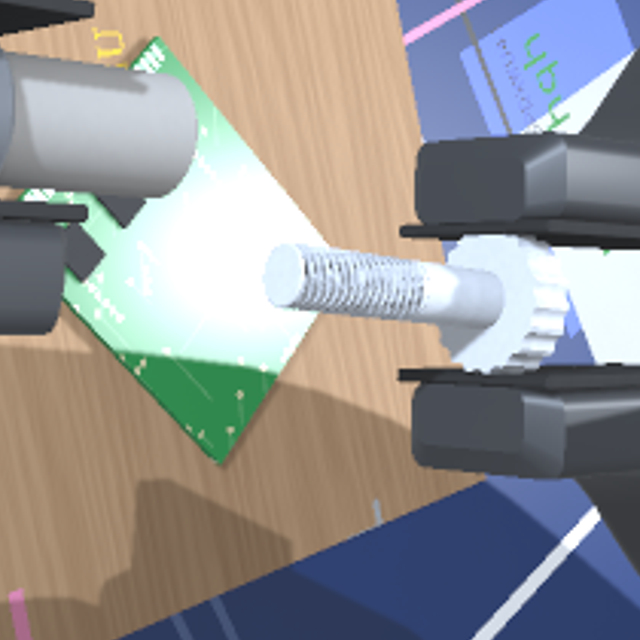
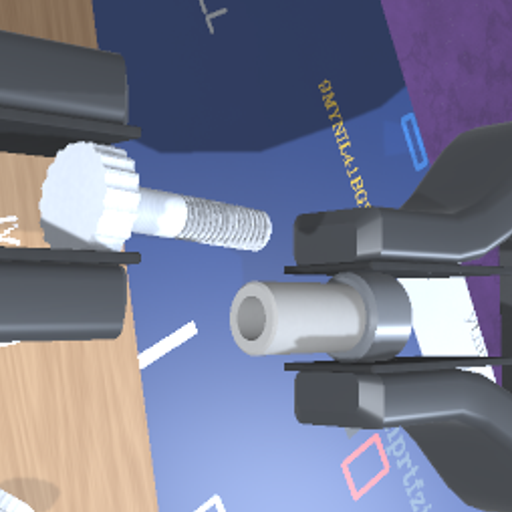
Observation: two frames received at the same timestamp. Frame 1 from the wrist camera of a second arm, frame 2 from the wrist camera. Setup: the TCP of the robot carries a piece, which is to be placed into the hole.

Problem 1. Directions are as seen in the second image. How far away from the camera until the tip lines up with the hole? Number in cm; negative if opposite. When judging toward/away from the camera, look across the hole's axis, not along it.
+0.7
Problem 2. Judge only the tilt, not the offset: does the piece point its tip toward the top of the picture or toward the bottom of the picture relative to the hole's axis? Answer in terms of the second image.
Down
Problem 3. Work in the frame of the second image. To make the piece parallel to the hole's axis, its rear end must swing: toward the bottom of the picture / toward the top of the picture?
Down
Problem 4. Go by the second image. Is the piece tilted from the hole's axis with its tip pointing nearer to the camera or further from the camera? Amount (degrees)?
Further, 2 degrees
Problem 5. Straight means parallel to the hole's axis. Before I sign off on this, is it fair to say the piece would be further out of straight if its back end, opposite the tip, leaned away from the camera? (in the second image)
No
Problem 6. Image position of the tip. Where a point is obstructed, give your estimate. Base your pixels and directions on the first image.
(281, 274)
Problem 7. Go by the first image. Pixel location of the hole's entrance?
(162, 136)
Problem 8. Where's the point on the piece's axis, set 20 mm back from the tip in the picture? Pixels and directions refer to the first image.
(475, 299)
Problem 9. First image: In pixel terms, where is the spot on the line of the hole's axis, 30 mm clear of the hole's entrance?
(441, 165)
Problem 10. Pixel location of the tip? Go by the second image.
(257, 230)
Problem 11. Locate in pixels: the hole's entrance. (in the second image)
(251, 318)
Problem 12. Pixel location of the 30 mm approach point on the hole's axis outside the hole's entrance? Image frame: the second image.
(26, 320)
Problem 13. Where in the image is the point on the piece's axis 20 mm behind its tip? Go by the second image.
(113, 205)
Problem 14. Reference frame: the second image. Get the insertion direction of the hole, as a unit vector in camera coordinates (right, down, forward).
[0.68, 0.05, 0.73]
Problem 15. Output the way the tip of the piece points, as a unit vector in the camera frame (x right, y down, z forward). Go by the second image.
[0.64, 0.13, 0.76]
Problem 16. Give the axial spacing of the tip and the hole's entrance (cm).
0.5 cm
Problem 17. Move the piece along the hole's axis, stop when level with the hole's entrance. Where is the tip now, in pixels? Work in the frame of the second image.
(291, 232)
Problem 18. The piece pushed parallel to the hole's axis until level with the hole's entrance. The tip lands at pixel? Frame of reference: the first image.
(224, 272)
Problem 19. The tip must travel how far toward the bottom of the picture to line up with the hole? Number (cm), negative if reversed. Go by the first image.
-1.0
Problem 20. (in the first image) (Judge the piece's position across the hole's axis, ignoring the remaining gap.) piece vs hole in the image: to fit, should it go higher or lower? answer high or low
high
